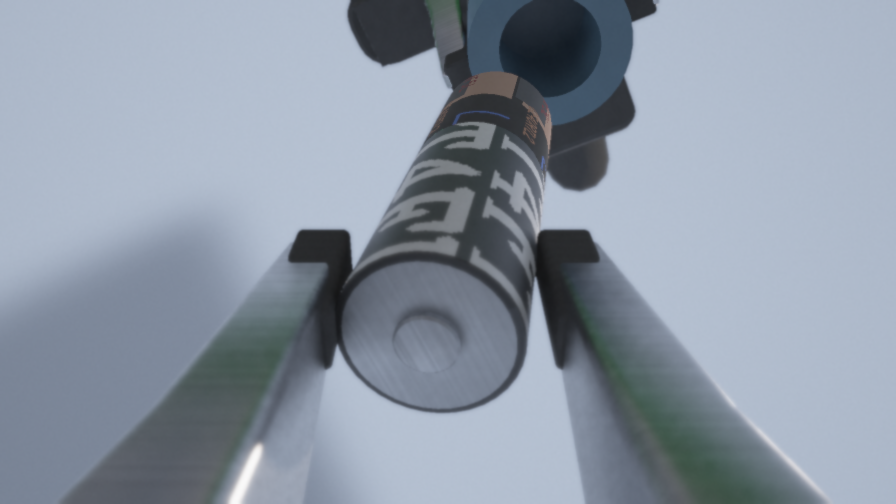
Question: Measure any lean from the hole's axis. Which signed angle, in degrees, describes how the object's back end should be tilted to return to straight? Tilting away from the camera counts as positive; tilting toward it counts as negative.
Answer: +5.9°
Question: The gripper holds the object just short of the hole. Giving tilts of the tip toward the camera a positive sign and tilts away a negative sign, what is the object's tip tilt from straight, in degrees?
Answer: -5.9°
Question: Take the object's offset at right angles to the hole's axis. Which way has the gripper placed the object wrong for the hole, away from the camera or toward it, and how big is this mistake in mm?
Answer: Away from the camera, 2.9 mm.
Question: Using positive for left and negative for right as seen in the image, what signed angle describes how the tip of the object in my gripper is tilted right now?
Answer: -6.7°
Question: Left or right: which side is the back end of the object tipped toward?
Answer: Left
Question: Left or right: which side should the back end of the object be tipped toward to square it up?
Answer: Right
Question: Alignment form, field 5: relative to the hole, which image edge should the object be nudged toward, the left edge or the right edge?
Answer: Right edge
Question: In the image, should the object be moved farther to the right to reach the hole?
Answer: Yes
